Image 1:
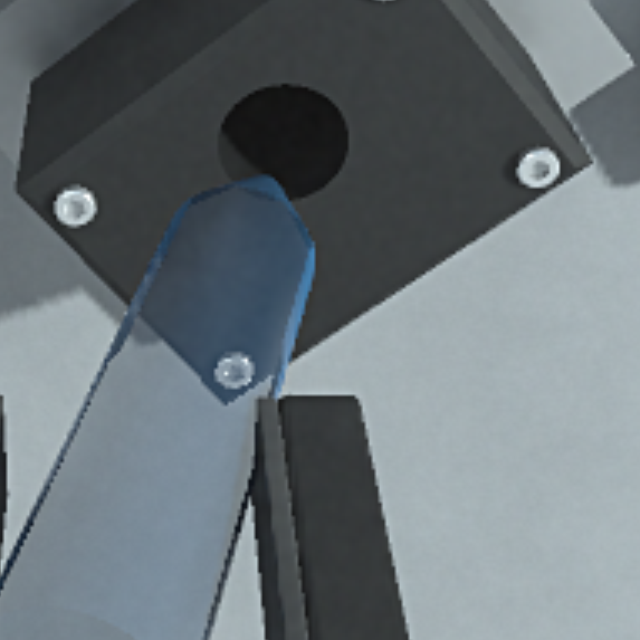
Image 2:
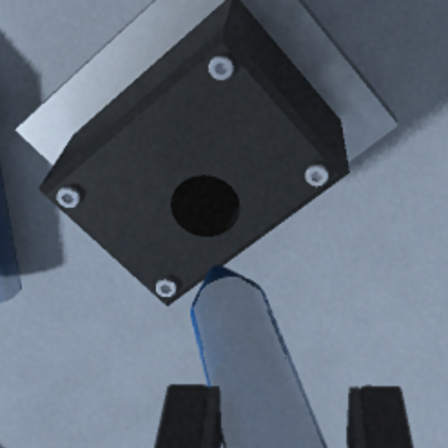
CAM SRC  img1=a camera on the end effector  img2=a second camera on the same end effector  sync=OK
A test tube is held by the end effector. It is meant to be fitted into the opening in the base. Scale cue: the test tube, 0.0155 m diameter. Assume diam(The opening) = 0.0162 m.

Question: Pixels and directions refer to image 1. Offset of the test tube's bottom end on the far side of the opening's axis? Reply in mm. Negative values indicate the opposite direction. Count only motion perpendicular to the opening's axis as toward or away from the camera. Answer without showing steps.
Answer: -5.6

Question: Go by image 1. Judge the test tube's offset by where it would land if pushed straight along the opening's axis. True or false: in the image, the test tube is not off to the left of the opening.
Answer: False

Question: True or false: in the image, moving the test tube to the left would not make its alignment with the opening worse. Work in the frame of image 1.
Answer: False

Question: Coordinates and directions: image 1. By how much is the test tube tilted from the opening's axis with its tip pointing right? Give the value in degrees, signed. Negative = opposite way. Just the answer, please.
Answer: 14

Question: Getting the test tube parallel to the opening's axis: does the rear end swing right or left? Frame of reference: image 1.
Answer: Right

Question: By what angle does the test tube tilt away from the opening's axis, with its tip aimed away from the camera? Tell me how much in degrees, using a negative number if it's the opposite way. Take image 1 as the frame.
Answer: 3

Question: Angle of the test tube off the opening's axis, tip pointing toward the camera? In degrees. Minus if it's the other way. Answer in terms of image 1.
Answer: -3
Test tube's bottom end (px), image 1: (263, 190)
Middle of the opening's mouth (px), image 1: (283, 144)
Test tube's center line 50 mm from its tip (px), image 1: (153, 479)
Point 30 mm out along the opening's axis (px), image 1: (308, 274)
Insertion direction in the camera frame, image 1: [0.01, -0.43, 0.90]
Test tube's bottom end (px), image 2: (217, 272)
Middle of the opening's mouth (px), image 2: (205, 206)
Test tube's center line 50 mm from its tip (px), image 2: (271, 440)
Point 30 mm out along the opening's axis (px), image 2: (191, 276)
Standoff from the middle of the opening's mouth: 20.8 mm
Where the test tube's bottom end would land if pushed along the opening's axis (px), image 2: (224, 225)
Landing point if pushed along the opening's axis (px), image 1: (250, 108)
